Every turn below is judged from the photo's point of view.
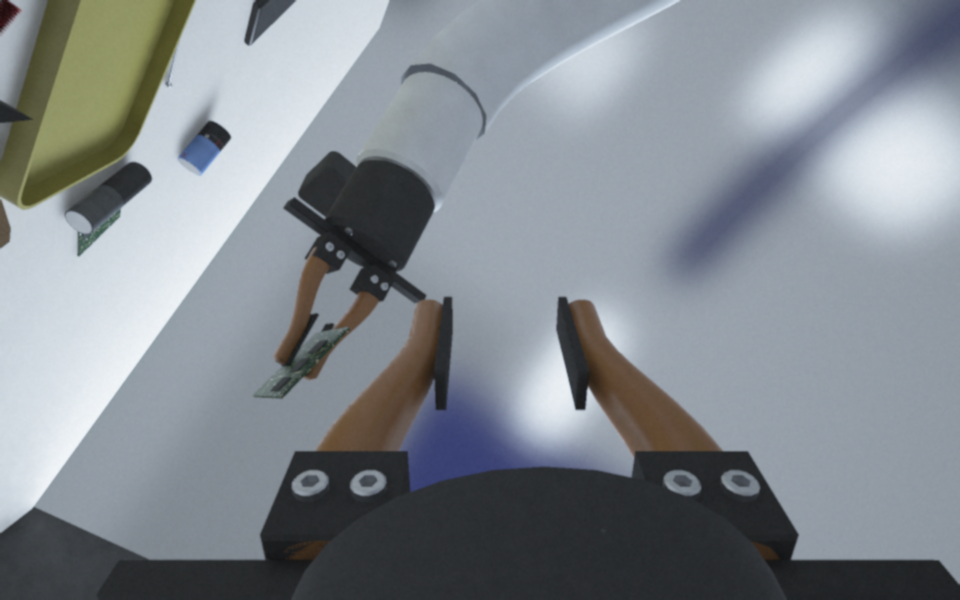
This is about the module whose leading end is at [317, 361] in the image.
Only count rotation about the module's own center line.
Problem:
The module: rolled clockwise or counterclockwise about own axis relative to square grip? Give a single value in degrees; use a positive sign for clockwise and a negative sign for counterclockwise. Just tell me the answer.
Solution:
+16
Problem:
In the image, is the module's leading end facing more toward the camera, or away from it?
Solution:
Toward
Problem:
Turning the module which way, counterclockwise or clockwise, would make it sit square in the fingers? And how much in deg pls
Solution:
Counterclockwise, 16 degrees
